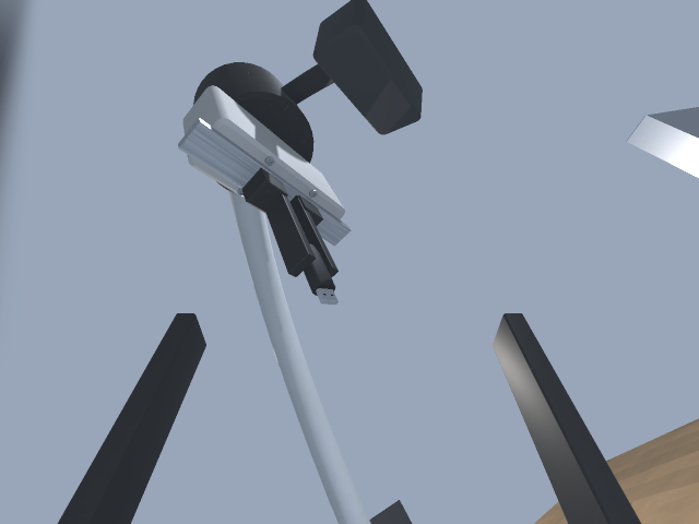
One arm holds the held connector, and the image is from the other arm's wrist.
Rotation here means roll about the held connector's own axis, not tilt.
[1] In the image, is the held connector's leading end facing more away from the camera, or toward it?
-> Toward

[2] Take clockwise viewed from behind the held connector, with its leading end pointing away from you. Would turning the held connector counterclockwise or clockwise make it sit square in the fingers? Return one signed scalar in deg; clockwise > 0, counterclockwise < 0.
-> -20

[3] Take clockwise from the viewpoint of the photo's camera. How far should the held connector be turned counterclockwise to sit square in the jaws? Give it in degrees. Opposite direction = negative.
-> -20

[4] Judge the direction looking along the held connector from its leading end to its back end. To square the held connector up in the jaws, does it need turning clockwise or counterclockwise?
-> Clockwise
